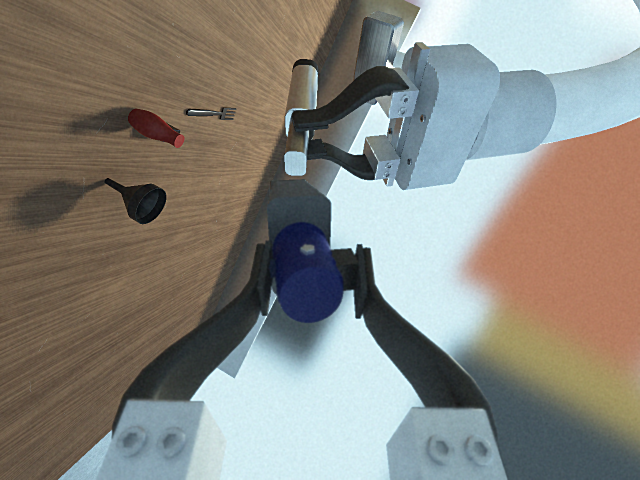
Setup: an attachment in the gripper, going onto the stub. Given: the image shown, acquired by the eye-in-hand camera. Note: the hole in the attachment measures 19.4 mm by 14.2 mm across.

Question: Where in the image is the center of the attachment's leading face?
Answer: (288,201)

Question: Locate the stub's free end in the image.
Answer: (295,164)

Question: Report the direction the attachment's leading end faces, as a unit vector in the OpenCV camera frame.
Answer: [-0.17, -0.46, 0.87]

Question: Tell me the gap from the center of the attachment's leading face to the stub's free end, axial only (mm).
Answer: 34.8 mm

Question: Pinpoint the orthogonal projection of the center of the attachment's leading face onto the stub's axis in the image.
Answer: (290,204)

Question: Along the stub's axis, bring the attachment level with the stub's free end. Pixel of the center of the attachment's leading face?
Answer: (293,161)

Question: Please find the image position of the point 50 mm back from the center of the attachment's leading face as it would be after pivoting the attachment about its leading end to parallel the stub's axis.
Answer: (279,279)

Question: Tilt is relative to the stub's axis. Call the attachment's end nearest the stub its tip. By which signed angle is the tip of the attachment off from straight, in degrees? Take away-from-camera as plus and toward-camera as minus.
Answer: +24°

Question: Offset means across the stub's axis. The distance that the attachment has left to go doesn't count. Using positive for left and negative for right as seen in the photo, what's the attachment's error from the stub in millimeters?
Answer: +1.3 mm

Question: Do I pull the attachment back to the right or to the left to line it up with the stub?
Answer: right

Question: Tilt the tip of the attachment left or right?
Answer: Right

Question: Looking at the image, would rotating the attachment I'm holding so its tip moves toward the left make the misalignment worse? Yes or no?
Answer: Yes

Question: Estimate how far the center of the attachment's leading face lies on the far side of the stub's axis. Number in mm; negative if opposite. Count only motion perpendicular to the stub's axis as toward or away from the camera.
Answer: -1.9

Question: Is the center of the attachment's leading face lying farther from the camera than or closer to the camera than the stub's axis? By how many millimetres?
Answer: closer, 1.9 mm
